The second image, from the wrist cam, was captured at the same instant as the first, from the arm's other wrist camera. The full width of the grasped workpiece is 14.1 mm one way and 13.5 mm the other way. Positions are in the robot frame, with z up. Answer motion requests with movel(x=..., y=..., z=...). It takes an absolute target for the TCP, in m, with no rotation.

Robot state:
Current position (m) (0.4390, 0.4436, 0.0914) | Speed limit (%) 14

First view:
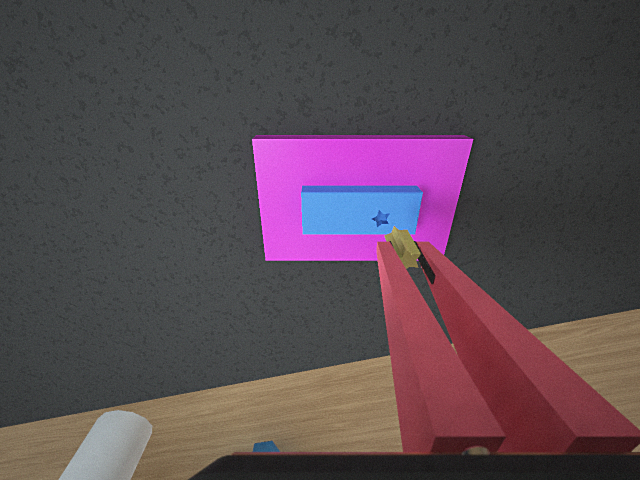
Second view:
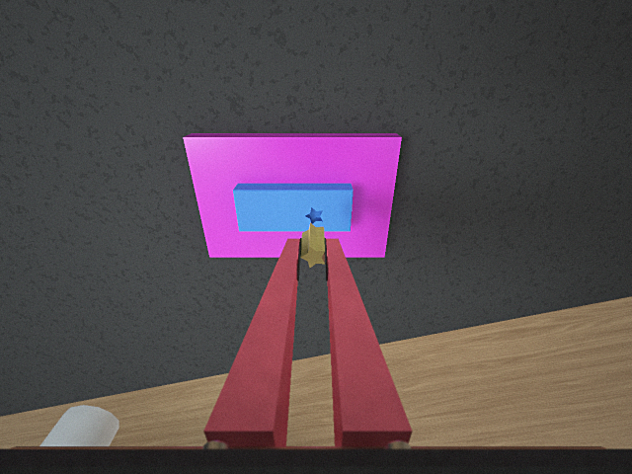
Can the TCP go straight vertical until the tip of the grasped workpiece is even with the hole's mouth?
movel(x=0.4390, y=0.4436, z=0.0467)
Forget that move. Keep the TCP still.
movel(x=0.4390, y=0.4436, z=0.0914)
